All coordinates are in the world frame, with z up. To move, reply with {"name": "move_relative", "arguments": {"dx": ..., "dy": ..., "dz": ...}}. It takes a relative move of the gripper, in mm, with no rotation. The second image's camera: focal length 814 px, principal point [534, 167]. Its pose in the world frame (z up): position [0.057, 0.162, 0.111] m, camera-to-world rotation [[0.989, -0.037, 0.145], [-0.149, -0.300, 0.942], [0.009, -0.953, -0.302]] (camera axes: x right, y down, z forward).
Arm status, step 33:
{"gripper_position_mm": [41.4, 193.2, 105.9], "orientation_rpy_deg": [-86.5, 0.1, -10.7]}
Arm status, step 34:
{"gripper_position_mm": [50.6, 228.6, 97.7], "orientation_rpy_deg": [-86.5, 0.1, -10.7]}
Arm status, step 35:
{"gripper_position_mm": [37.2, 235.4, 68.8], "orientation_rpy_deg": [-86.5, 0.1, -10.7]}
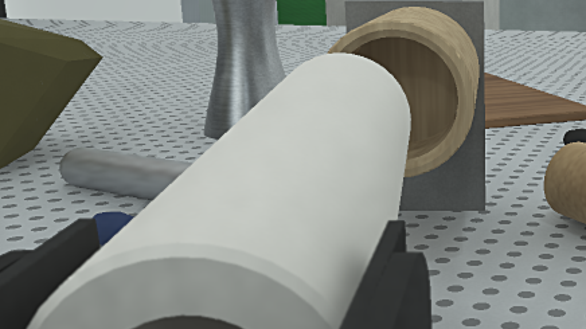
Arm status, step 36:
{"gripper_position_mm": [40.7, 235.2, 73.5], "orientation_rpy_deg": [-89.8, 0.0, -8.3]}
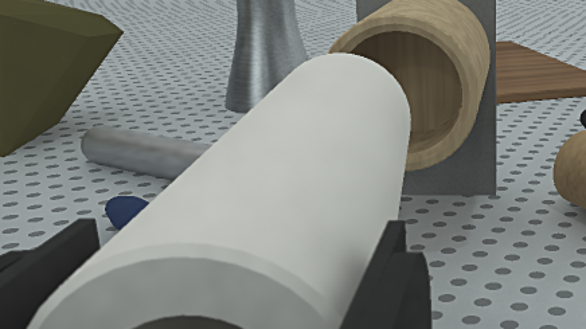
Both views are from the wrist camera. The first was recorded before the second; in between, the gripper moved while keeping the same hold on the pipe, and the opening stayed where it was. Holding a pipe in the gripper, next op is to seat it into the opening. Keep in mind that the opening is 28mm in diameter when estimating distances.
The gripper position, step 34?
[50.6, 228.6, 97.7]
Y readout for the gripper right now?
235.2 mm
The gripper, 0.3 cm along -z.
{"name": "move_relative", "arguments": {"dx": 0.0, "dy": 0.0, "dz": -3.0}}
